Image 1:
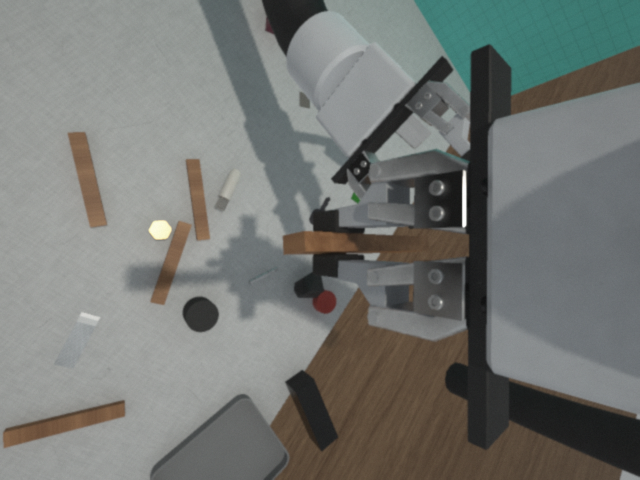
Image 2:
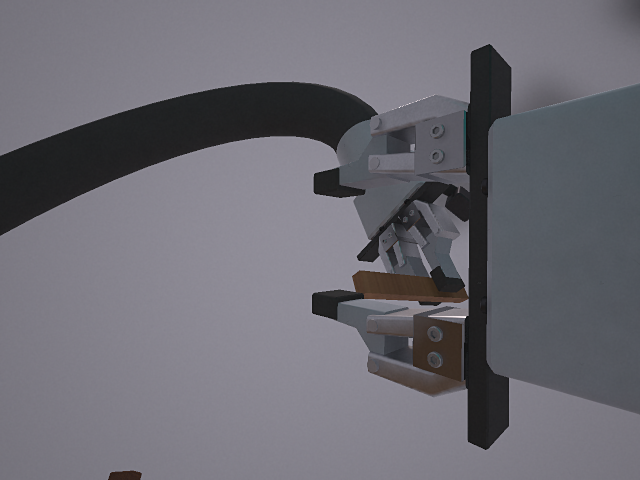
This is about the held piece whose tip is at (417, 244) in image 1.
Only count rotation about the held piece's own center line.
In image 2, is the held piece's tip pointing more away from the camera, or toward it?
toward
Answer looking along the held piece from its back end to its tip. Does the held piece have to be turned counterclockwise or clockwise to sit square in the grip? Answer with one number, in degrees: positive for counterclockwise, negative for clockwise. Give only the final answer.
-7
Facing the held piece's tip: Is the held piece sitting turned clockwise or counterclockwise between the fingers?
clockwise
